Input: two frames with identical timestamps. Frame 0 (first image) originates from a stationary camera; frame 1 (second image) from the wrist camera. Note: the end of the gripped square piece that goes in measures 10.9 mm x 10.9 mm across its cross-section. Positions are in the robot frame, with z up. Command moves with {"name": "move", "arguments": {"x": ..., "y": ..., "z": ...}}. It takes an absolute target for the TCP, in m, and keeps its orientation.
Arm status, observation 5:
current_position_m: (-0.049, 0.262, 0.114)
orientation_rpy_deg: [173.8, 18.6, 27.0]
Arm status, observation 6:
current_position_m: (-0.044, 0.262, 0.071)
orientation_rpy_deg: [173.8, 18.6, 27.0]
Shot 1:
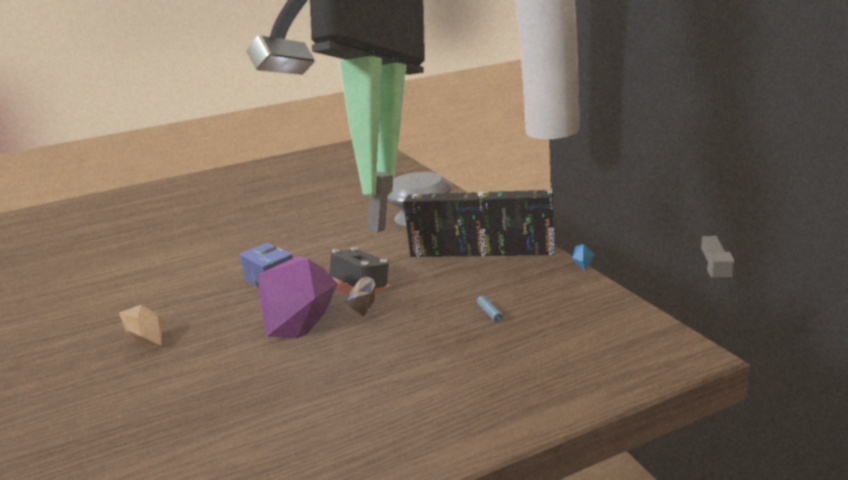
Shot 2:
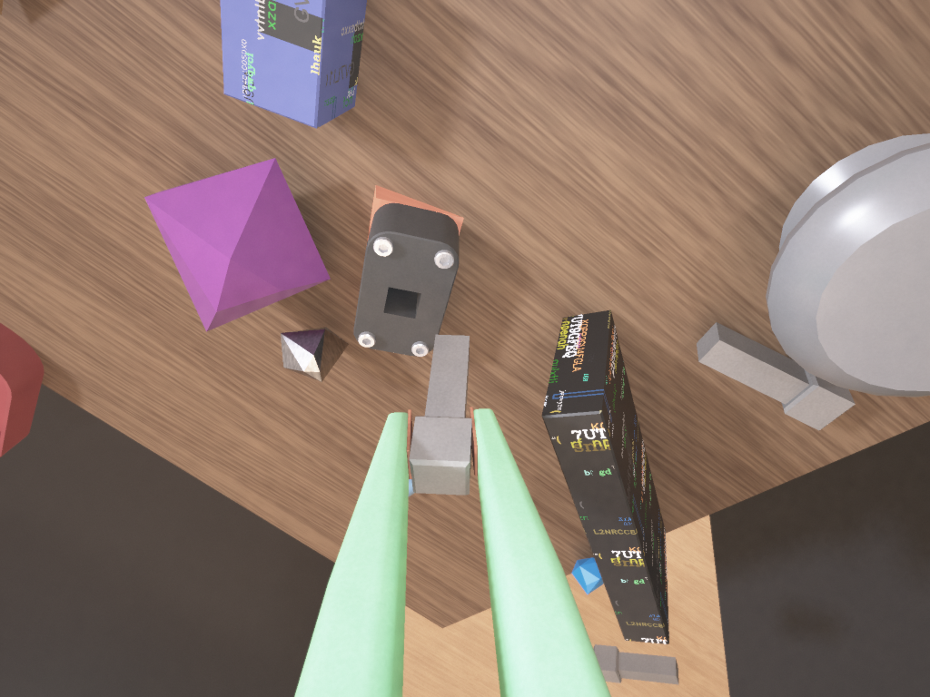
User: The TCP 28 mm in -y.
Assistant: {"name": "move", "arguments": {"x": -0.044, "y": 0.234, "z": 0.071}}
